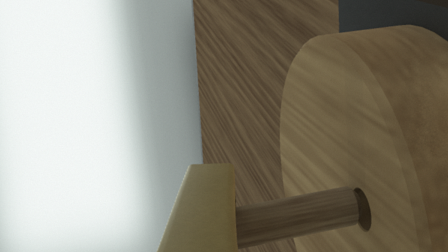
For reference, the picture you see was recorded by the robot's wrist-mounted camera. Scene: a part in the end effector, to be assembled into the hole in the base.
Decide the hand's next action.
Move the part 1.2 mm toward the bottom of the picture and 1.4 mm toward the viewer. Then push it straight in.

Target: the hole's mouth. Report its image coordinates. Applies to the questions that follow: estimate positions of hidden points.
(361, 209)

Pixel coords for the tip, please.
(356, 204)

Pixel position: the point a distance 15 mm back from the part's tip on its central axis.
(286, 218)

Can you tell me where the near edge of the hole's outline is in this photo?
(369, 208)

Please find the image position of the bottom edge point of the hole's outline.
(366, 230)

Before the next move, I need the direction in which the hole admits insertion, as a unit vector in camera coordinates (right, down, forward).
[0.96, -0.13, 0.26]

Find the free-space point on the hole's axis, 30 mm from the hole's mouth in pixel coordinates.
(214, 239)

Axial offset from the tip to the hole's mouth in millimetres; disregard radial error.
0.1 mm

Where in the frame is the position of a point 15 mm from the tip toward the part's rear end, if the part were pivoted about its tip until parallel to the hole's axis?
(286, 218)

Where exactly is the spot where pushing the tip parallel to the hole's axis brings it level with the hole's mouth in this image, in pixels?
(357, 204)
